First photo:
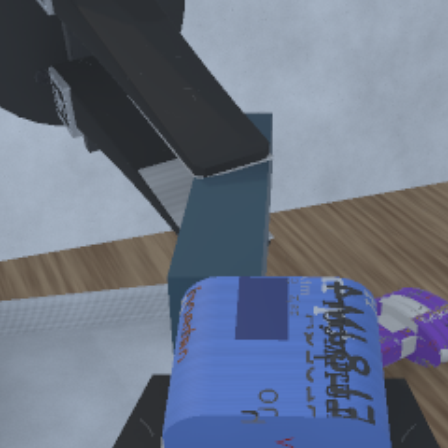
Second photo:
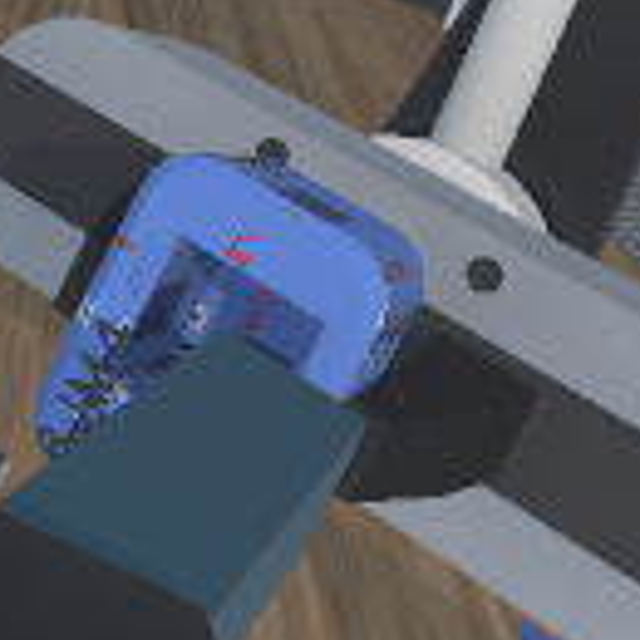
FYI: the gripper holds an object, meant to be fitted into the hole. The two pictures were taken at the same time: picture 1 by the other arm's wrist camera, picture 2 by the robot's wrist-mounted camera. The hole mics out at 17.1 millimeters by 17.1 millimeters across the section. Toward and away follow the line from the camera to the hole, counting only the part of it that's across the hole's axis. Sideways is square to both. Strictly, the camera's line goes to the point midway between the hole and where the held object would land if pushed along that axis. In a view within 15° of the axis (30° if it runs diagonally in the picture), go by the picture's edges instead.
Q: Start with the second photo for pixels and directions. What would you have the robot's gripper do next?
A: Swing the object's tail end 6.1 deg toward the top of the picture and 10.2 deg toward the viewer, pivoting on its tip. Shift the object 9.4 mm toward the top of the picture and 3.5 mm away from the viewer. Then guide it straight in.
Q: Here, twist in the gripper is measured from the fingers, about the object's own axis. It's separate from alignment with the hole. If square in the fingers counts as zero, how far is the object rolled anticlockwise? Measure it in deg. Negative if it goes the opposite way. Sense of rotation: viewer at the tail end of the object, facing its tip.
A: 0.0
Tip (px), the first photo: (215, 317)
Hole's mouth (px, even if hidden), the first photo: (272, 352)
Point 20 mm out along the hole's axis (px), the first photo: (275, 269)
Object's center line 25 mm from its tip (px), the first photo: (226, 248)
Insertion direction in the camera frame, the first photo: [-0.05, 0.70, -0.72]
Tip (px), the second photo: (261, 441)
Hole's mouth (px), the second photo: (211, 352)
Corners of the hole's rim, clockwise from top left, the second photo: (178, 236), (322, 324), (245, 475), (105, 379)
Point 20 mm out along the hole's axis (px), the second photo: (147, 380)
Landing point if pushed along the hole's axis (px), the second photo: (286, 423)
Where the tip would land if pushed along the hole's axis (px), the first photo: (211, 359)
